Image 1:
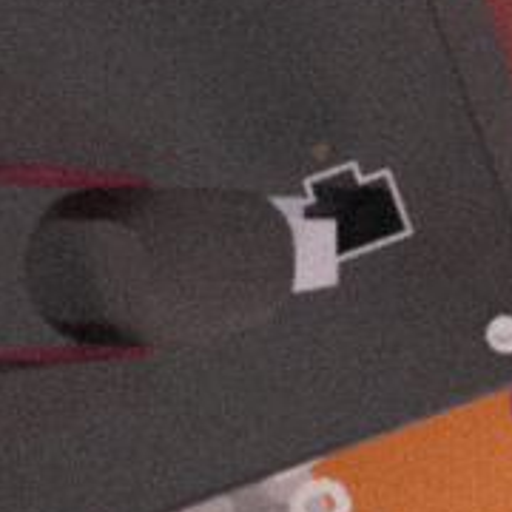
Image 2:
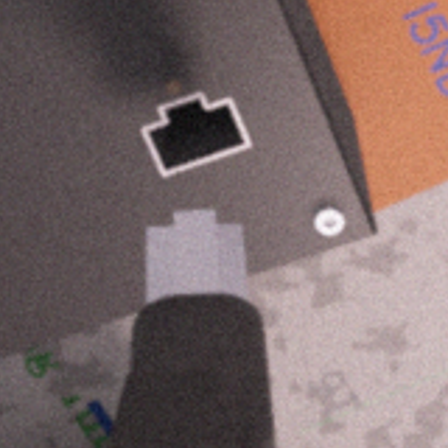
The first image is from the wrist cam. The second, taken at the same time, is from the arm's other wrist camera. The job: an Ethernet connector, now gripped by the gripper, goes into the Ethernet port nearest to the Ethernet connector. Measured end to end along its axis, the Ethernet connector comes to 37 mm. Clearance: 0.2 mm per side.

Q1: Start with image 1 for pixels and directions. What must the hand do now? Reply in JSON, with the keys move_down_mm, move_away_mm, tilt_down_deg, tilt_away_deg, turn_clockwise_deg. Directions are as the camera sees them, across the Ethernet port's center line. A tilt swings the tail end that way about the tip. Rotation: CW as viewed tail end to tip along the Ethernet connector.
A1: {"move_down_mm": -4.0, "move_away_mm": 0.2, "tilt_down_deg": -3, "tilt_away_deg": 2, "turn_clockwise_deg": -21}
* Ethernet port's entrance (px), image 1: (348, 220)
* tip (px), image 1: (279, 251)
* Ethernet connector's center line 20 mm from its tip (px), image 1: (189, 261)
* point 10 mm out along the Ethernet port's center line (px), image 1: (313, 216)
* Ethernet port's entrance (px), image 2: (196, 137)
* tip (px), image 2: (195, 245)
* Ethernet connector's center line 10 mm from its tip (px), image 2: (197, 303)
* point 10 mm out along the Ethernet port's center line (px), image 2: (196, 179)
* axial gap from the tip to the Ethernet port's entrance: 18.2 mm
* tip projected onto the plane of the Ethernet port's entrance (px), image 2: (195, 162)
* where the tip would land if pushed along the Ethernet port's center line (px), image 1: (346, 255)
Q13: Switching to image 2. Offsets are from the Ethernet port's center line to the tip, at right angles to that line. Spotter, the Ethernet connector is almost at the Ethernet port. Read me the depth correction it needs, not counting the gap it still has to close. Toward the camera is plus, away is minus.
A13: +4.0 mm
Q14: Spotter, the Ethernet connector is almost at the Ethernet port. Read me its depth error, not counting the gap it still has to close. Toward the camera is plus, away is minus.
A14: -4.0 mm
